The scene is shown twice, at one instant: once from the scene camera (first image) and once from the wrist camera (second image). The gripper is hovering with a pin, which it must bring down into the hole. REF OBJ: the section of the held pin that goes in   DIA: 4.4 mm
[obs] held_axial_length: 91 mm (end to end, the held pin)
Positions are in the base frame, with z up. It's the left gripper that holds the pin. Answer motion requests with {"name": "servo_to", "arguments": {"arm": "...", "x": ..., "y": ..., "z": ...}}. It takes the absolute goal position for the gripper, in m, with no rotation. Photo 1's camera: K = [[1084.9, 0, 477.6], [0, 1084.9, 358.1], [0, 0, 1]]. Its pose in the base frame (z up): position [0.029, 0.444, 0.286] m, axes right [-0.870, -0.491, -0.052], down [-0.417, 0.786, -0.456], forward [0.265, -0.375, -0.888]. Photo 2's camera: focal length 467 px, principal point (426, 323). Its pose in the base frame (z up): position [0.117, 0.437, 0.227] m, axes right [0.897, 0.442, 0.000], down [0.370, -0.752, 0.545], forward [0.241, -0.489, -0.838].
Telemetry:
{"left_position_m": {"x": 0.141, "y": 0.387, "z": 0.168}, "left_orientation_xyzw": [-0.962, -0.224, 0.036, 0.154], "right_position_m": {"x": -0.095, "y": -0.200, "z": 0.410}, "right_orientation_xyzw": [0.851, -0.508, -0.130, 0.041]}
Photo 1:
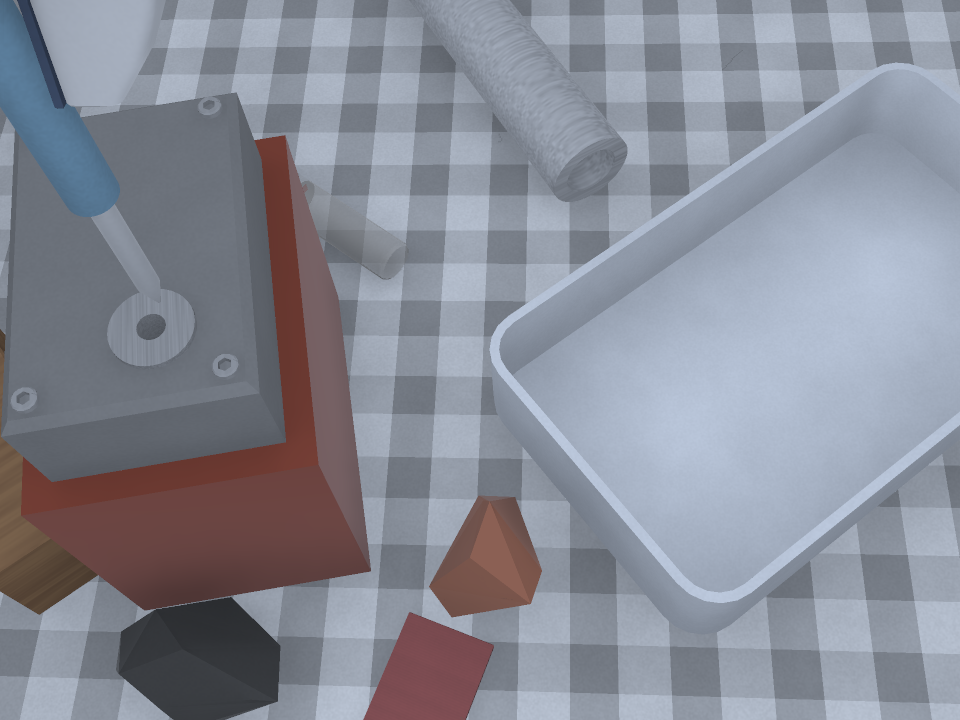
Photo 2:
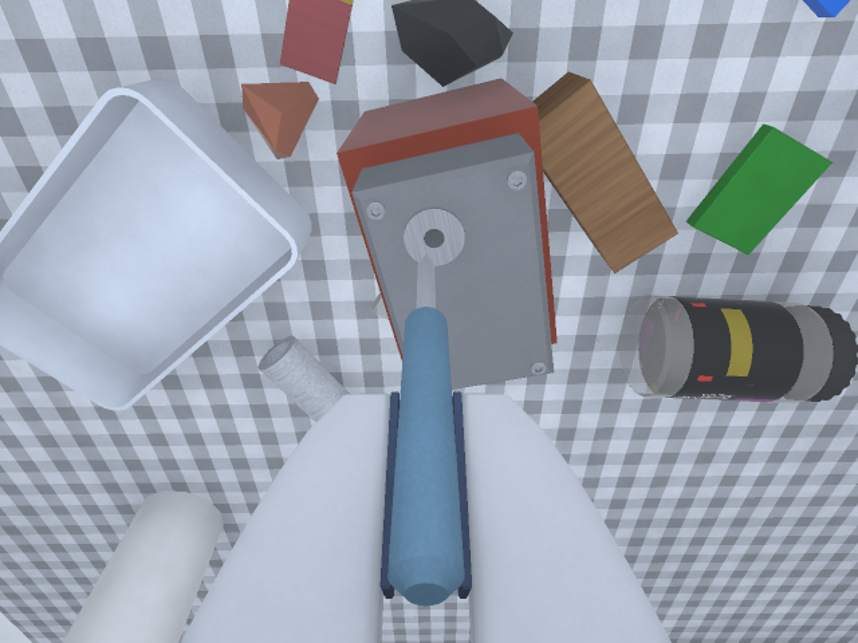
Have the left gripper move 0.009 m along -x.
{"name": "servo_to", "arguments": {"arm": "left", "x": 0.132, "y": 0.387, "z": 0.168}}
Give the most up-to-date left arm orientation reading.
[-0.962, -0.224, 0.036, 0.154]
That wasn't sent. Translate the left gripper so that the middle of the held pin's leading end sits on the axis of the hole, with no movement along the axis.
{"name": "servo_to", "arguments": {"arm": "left", "x": 0.142, "y": 0.391, "z": 0.168}}
